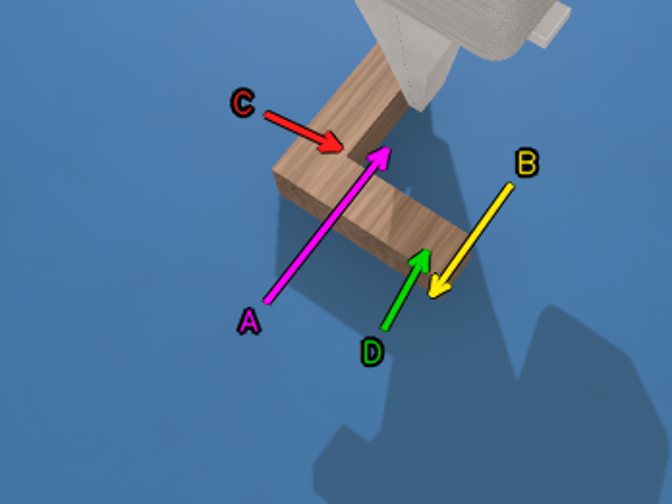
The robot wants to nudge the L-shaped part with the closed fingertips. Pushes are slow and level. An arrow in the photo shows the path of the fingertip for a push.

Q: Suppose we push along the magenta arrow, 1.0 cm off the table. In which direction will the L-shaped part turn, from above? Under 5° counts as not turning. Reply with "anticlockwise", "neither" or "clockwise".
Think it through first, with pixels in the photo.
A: The push goes from (267, 301) to (385, 150).
In the photo, it goes mostly up.
The center of mass is at (370, 167).
The push's line passes through the center of mass.
Pushing up, through the center of mass, slides it with almost no turn.
Answer: neither
